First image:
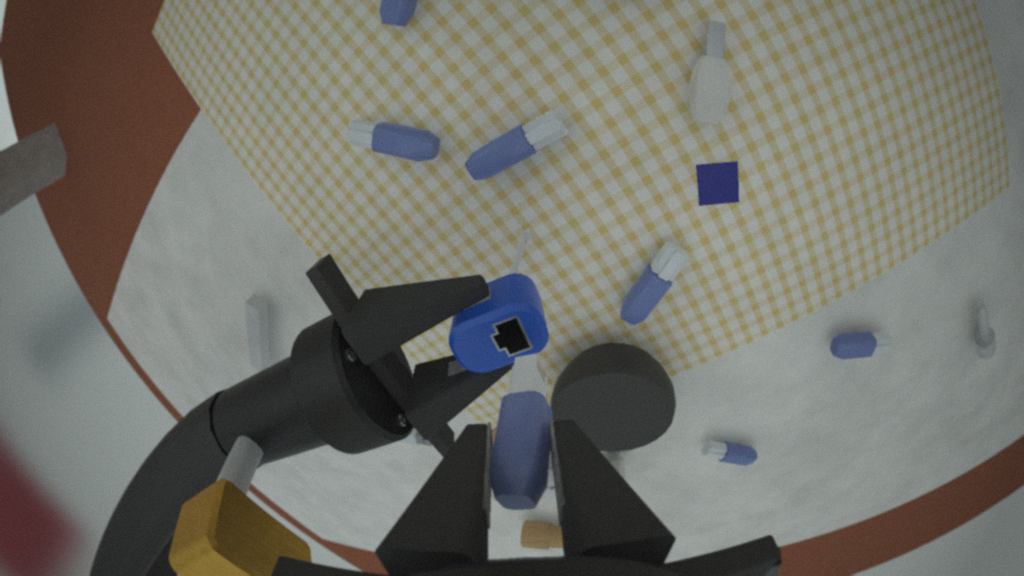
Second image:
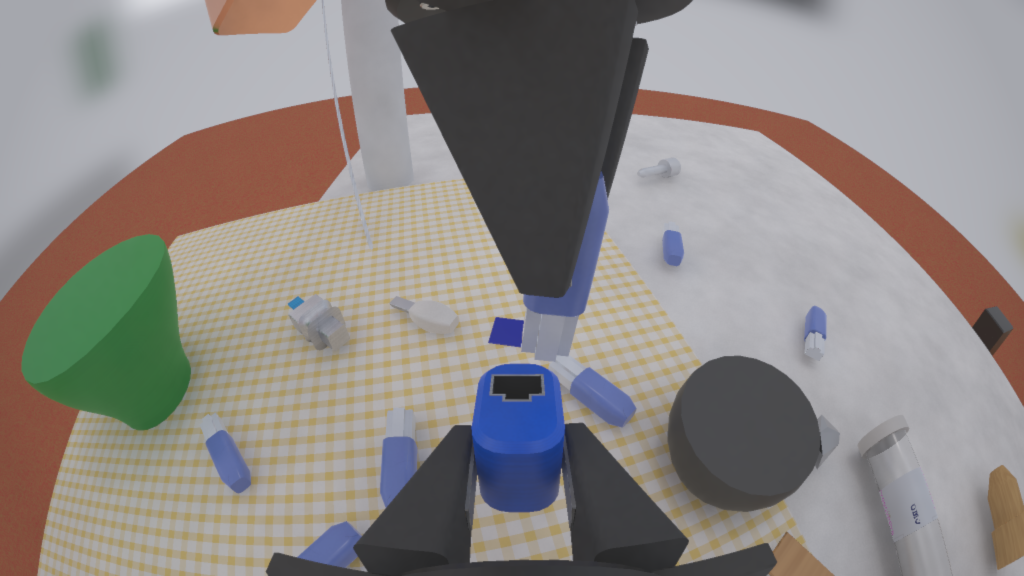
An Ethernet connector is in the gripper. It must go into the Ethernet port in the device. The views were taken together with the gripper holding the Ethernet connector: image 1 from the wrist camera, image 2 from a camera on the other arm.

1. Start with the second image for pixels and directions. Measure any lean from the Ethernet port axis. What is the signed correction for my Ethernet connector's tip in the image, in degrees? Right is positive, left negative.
7°
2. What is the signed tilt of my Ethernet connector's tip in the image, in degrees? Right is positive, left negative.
-7°
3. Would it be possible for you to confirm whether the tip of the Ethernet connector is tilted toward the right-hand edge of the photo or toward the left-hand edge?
It is tilted toward the left-hand edge.
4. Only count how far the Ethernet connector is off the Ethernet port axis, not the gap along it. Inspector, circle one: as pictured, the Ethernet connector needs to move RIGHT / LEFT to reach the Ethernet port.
Left
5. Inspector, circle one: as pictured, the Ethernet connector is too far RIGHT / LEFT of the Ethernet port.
Right
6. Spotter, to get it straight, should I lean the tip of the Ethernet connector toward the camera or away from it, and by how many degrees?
Toward the camera, 12°
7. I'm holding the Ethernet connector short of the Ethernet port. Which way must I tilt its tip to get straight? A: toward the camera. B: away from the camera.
A
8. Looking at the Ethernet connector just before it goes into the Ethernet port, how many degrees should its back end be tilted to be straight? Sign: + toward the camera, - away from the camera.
-12°
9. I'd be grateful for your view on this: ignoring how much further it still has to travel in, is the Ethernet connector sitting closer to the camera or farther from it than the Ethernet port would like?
farther
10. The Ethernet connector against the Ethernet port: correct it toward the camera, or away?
toward the camera
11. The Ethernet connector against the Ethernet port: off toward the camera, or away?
away
